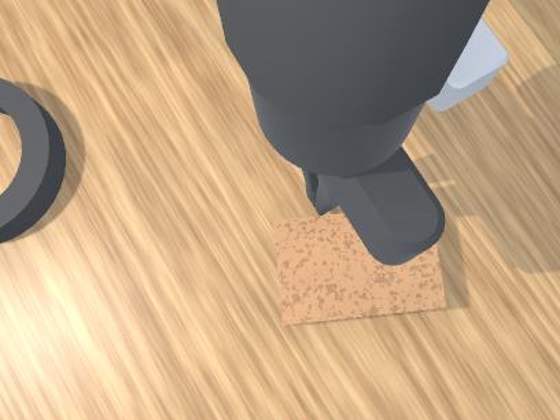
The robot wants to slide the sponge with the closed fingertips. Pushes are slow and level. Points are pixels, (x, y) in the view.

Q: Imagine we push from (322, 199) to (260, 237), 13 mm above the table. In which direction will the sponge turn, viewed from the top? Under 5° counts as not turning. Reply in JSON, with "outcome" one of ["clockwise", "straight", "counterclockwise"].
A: {"outcome": "counterclockwise"}
